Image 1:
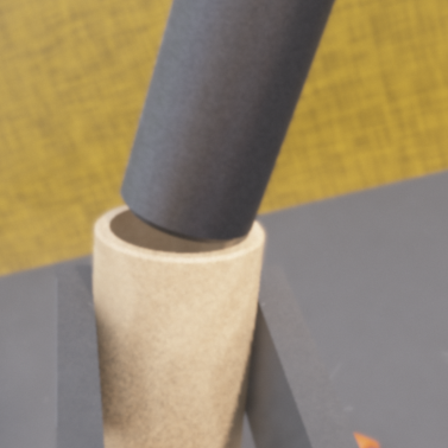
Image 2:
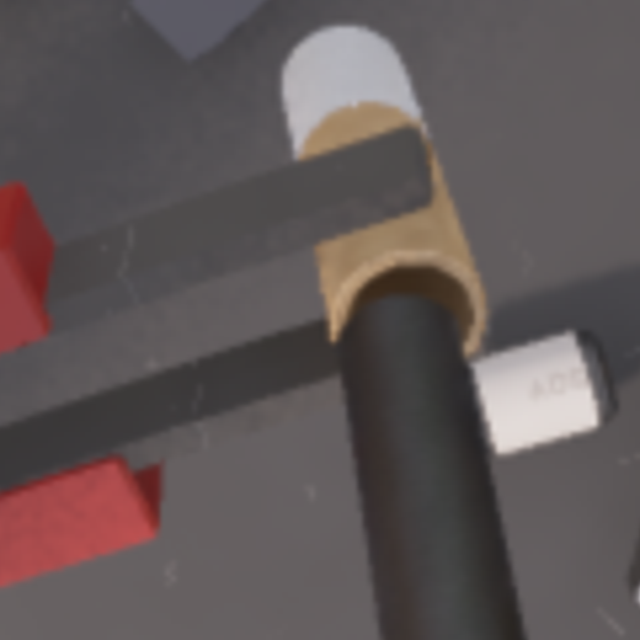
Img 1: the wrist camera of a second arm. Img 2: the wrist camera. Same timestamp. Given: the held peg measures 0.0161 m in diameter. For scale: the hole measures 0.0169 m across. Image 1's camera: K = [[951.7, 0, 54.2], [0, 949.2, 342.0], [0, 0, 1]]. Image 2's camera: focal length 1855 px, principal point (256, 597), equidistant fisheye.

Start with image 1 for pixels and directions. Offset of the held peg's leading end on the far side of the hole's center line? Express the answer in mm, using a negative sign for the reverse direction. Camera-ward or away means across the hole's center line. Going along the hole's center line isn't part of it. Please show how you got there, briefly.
Image 1: tip at (183, 215), hole at (178, 226)
Image 2: tip at (397, 335), hole at (409, 320)
Let g be the gap along the axis, d the offset away from image 1's camera, and s the offset to the right in image 1
s ≈ 0.5 mm
In image 1 it looks 1.4 mm out along the axis: 0.94 g + 0.35 d = 1.4
In image 2 it looks -2.0 mm across the axis (right is positive): 1.0 d - 0.04 s = -2.0
Solving: g = 2.2 mm, d = -2.0 mm
Final answer: -2.0

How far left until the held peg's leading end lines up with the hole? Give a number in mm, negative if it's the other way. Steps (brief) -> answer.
Tip at (183, 215), hole at (178, 226)
Gap along the axis ≈ 2.2 mm
Pushed straight in, it lands at (182, 233)
Its miss has a component of 4.2 px right
Scale that way ≈ 8.4 px/mm
Offset = 4.2 / 8.4 = 0.5 mm
Final answer: 0.5

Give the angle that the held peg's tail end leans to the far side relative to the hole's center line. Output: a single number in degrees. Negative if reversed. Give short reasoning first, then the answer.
If it were straight, the held peg would be seen about 70° from end-on
It's seen about 68° from end-on
Its tail end leans 70 - 68 = 2° to the near side, so its tip points to the far side
Final answer: -2

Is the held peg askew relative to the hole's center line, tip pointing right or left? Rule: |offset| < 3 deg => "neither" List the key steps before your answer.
Tip at (183, 215)
20 mm back along its center line: (237, 48)
If it were straight, that would be at (195, 40)
The difference has a component of 42.2 px right
At about 9.4 px/mm, that's 42.2 / 9.4 = 4.5 mm
Its tail end leans asin(4.5 / 20) = 13° that way, so its tip points left
Final answer: Left
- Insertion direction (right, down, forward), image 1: [0.00, 0.88, 0.47]
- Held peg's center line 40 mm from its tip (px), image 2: (442, 576)
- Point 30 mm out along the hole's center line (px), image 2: (444, 448)
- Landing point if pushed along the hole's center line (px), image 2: (395, 327)

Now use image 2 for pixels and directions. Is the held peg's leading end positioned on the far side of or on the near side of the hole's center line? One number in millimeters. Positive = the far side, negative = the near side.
0.4

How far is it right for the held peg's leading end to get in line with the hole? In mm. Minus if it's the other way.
2.0
